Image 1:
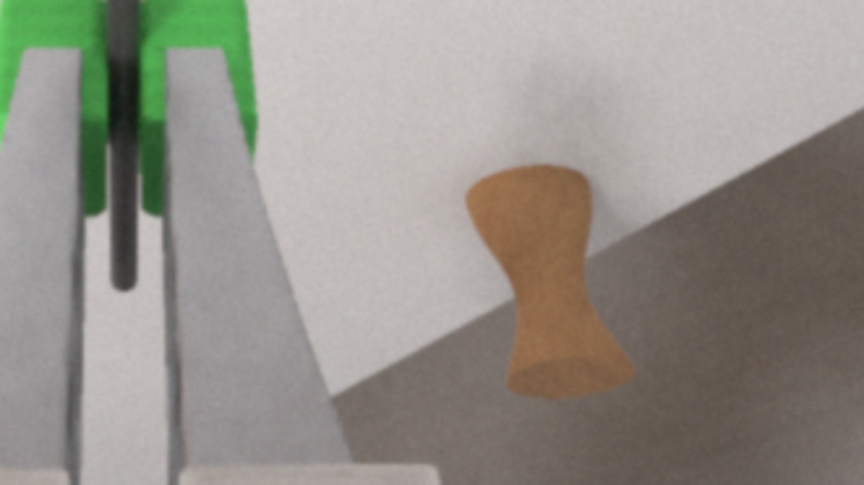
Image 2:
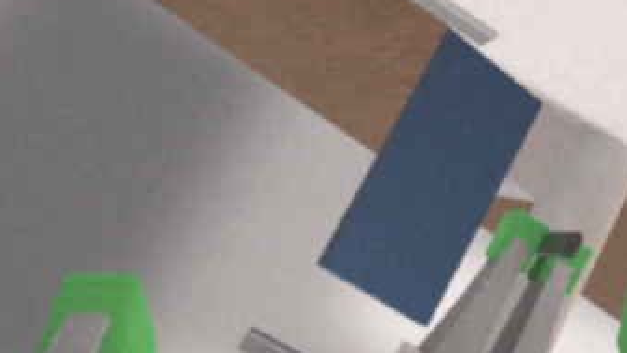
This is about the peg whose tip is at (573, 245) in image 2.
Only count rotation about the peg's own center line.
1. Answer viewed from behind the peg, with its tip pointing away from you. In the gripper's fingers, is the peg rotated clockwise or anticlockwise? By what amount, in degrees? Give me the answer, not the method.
0°
